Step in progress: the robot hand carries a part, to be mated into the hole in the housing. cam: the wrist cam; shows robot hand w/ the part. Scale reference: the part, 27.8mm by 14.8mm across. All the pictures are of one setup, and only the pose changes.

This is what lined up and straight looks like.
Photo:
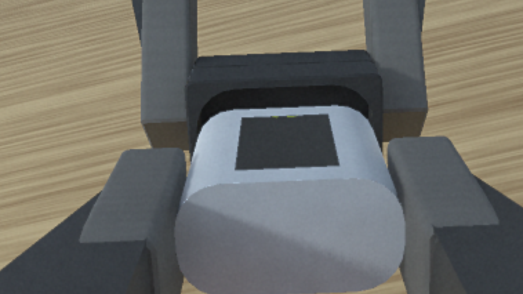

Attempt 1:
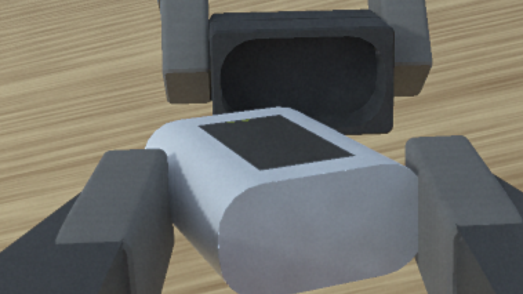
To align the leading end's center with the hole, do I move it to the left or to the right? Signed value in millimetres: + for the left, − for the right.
-13.5

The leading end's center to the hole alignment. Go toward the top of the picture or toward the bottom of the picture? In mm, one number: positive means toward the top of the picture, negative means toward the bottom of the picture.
6.7

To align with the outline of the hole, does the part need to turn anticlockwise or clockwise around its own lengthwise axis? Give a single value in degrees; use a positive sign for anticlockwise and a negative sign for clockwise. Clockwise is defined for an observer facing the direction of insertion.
-1

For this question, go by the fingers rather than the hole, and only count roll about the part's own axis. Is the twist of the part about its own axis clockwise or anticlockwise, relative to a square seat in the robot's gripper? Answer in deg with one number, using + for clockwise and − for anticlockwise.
0

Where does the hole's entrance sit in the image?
[303, 84]

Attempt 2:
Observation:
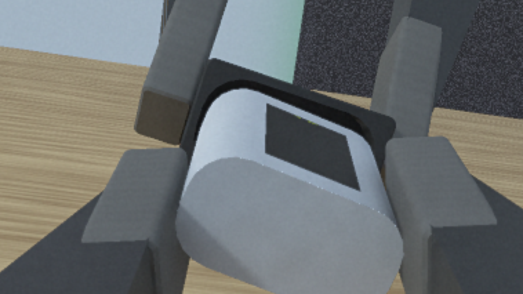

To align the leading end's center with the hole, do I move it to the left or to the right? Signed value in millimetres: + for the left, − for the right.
-0.3

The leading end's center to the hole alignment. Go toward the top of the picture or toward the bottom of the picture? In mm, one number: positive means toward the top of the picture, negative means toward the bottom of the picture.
0.8

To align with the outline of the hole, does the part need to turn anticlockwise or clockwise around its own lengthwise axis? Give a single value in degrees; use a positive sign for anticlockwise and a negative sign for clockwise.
4

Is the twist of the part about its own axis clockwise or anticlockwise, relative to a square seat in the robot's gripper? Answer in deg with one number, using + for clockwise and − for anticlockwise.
25

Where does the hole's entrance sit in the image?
[285, 145]

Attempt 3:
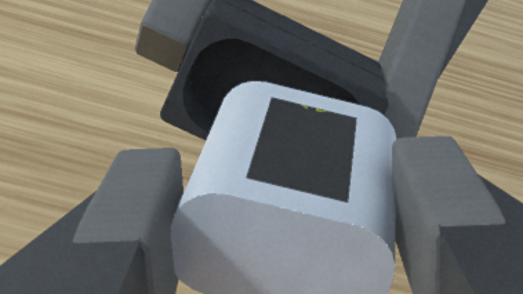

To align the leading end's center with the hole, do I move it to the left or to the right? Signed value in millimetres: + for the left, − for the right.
5.6

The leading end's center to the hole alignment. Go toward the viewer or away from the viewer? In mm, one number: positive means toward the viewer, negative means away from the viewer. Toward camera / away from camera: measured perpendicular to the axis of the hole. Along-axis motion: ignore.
1.7

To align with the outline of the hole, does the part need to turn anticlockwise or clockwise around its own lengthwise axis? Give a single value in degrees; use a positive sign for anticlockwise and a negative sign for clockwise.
-13

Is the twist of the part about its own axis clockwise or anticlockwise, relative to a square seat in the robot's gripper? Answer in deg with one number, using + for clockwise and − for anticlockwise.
14

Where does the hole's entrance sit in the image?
[273, 110]

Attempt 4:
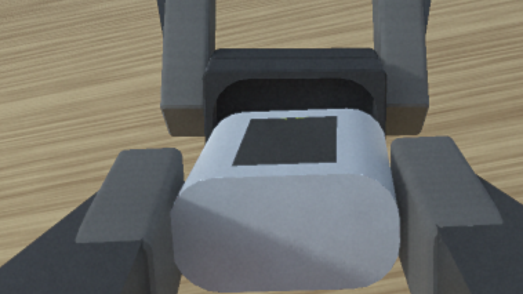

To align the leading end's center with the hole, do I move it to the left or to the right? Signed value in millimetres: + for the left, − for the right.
0.3

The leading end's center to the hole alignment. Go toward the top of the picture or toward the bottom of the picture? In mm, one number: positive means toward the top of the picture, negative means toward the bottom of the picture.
-0.4

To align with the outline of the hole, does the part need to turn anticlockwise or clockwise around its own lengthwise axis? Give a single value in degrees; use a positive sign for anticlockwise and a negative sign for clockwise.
-2

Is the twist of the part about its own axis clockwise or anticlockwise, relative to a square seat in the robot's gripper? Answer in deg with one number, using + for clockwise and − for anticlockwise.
0

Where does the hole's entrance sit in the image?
[295, 124]

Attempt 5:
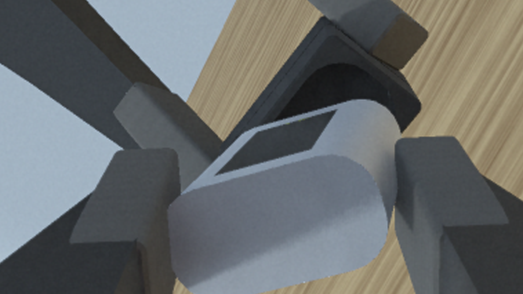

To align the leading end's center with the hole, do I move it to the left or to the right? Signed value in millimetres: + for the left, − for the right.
-0.4

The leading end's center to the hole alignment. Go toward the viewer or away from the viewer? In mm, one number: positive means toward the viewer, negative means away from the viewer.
-0.4

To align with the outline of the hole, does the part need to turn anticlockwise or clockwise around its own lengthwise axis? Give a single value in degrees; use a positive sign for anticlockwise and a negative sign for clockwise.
34

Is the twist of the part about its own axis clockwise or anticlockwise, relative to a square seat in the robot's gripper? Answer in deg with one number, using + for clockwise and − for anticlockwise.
-15

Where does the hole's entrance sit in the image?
[316, 147]

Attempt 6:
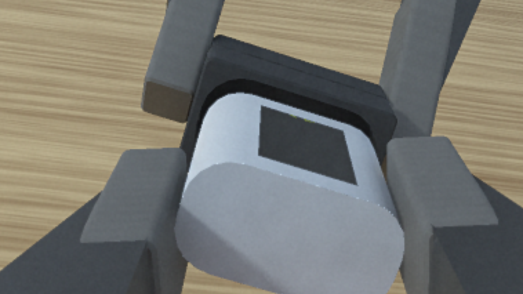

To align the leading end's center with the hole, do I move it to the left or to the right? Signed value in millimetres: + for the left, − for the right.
0.0

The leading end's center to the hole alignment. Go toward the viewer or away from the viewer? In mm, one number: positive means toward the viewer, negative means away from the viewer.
-0.1

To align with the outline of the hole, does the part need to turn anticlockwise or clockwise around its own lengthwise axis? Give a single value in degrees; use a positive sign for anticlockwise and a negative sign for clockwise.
0

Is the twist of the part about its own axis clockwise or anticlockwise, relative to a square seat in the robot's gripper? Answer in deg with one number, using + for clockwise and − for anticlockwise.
20

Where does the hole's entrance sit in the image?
[286, 142]

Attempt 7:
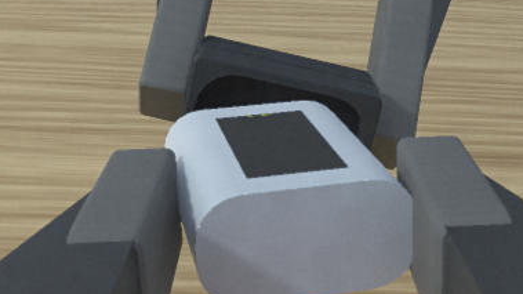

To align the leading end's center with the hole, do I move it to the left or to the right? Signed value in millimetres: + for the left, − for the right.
-3.6

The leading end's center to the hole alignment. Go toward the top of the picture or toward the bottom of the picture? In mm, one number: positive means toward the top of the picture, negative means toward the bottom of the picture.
-1.0

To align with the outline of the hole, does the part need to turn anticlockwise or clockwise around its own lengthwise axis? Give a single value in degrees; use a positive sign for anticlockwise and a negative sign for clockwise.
-15

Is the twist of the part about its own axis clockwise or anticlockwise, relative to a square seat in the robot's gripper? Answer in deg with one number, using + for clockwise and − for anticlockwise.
0

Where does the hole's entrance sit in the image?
[277, 133]
